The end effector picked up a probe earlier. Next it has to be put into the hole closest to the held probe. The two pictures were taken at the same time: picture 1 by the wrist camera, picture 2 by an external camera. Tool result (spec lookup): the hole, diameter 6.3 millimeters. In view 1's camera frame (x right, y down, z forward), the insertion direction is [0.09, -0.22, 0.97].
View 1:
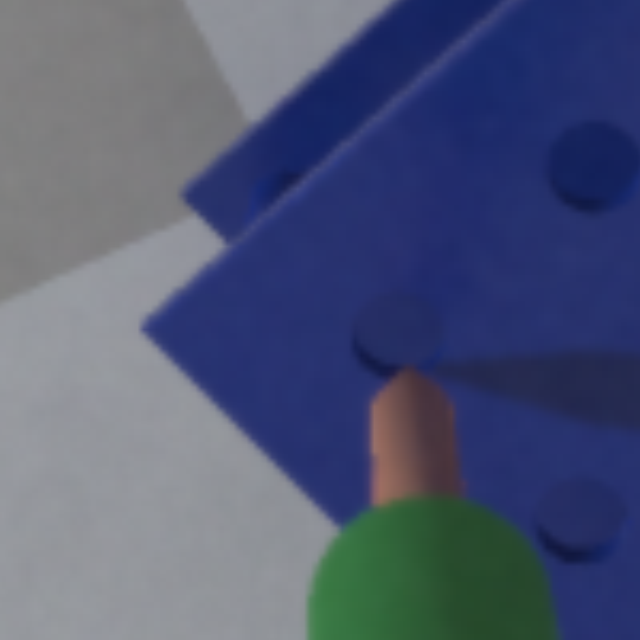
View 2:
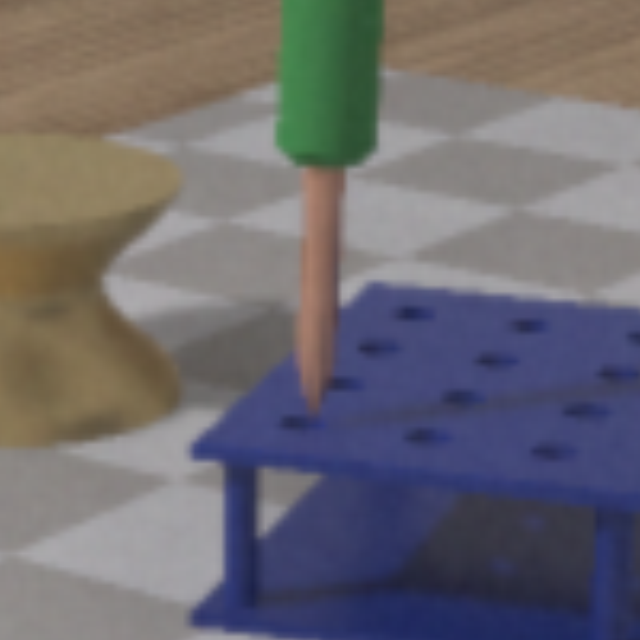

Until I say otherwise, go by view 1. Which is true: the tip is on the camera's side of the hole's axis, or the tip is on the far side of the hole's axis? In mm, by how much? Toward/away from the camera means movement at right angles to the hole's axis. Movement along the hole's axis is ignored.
Far side, 1.9 mm

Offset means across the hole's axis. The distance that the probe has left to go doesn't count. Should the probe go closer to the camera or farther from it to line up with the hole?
Closer
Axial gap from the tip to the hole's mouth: 1.1 mm

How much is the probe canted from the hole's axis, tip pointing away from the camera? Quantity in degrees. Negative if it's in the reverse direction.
5

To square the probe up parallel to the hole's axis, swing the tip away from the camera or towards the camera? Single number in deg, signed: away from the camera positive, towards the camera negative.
-5
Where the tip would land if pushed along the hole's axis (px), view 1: (408, 364)
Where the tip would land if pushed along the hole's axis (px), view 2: (313, 426)

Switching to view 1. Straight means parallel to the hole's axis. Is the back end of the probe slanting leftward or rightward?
It slants rightward.
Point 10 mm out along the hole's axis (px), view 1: (390, 402)
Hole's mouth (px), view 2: (302, 422)
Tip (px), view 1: (408, 372)
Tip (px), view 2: (313, 418)
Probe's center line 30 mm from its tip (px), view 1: (425, 560)
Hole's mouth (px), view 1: (398, 337)

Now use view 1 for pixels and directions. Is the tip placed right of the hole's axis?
Yes

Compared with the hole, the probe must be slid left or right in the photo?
Left
